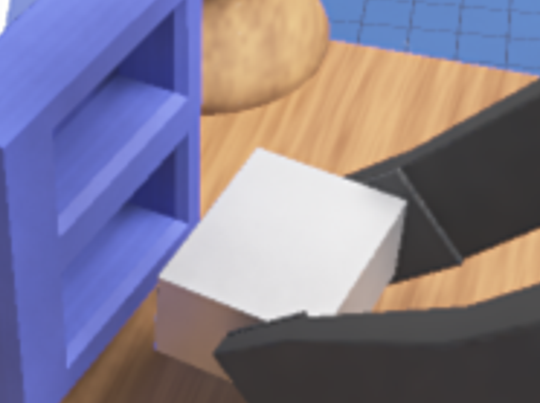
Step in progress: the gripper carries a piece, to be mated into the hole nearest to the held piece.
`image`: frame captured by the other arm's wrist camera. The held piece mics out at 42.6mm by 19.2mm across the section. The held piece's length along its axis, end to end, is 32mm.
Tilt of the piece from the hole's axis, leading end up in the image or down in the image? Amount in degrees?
0.9 degrees up
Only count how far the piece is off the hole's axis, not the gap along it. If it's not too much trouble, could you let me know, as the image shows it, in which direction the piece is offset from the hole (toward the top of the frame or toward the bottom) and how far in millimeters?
Toward the top of the frame, 5.5 mm
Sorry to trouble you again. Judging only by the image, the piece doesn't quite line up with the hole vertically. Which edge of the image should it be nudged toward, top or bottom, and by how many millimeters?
Bottom, 5.5 mm
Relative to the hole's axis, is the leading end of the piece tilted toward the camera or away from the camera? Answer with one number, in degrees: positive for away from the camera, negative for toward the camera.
-3.8
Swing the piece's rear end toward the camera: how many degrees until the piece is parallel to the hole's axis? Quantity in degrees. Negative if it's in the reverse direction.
3.8
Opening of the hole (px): [129, 247]
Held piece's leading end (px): [206, 245]
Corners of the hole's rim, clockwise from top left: [183, 145], [183, 223], [72, 354], [67, 274]
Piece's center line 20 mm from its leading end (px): [300, 282]
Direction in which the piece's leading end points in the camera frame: [-0.86, -0.32, 0.39]
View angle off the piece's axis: 73.0 degrees
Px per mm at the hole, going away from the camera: 2.0
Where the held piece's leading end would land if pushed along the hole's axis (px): [142, 222]
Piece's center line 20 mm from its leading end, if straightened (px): [299, 280]
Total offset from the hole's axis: 5.9 mm
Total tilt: 3.9 degrees
